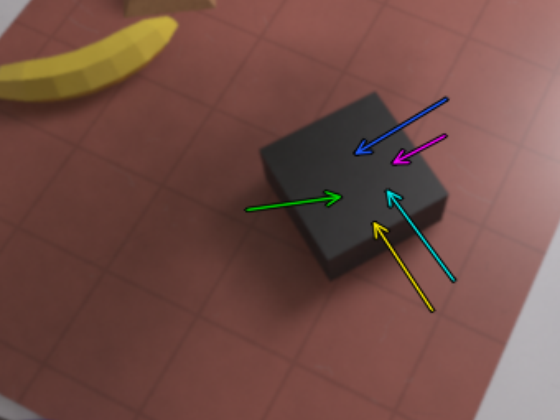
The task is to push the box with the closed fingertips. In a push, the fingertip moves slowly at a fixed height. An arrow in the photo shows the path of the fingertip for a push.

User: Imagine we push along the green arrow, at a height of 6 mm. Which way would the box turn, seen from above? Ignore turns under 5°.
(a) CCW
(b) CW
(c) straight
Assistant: c
